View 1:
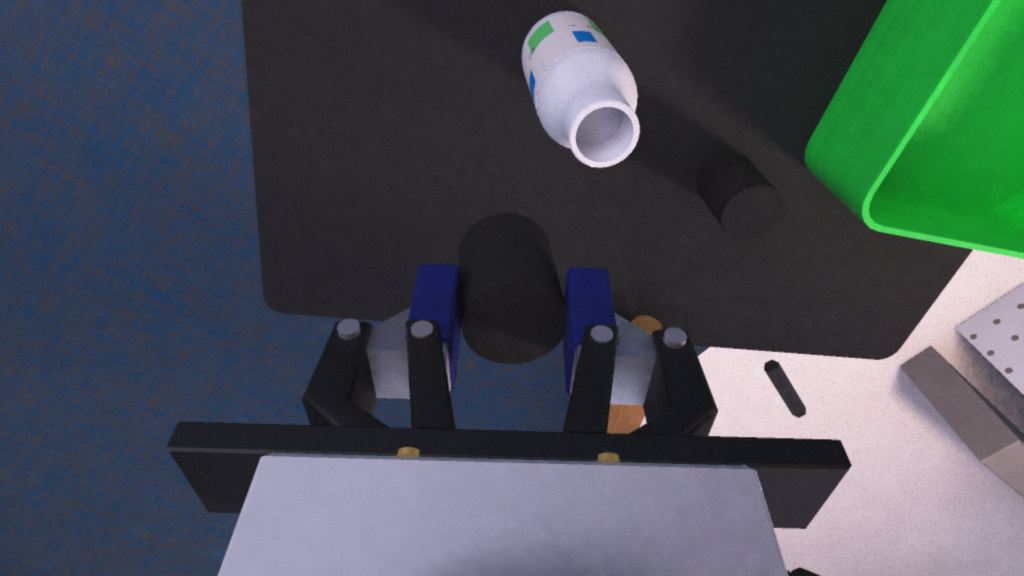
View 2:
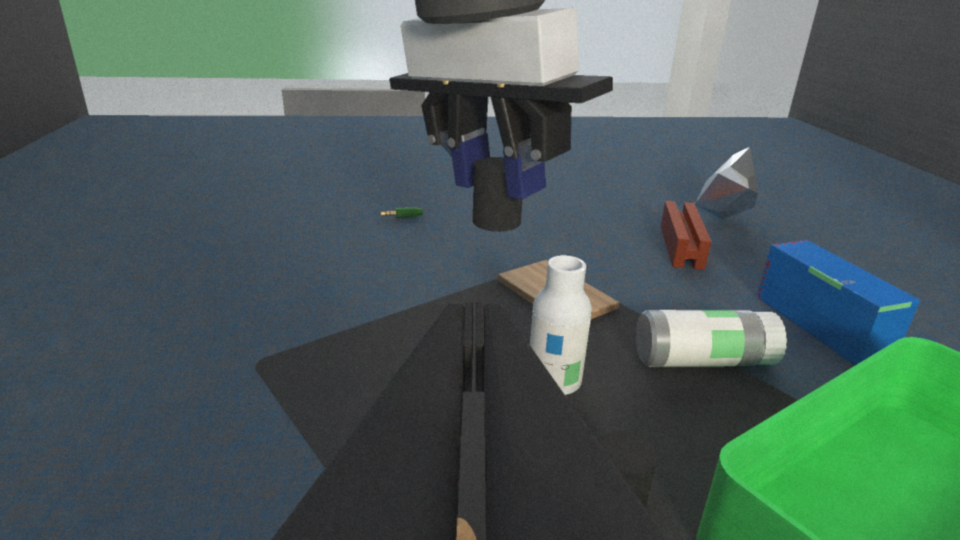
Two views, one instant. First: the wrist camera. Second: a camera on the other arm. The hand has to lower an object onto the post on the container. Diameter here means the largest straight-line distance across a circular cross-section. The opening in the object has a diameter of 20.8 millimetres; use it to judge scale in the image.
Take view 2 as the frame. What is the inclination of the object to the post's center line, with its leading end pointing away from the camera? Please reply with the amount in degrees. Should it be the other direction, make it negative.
0
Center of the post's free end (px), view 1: (604, 135)
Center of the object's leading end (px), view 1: (504, 252)
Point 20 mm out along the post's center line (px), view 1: (621, 167)
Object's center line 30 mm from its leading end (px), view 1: (515, 324)
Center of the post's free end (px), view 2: (567, 263)
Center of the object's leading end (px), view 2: (496, 222)
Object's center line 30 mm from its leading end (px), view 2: (499, 165)
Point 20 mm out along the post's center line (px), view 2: (570, 228)
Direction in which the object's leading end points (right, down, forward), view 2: [-0.03, 0.89, 0.46]
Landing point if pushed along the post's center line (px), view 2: (494, 259)
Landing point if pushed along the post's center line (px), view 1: (499, 213)
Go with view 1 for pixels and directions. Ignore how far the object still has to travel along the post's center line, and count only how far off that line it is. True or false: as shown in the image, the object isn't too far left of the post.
False
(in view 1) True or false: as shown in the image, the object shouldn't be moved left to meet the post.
True
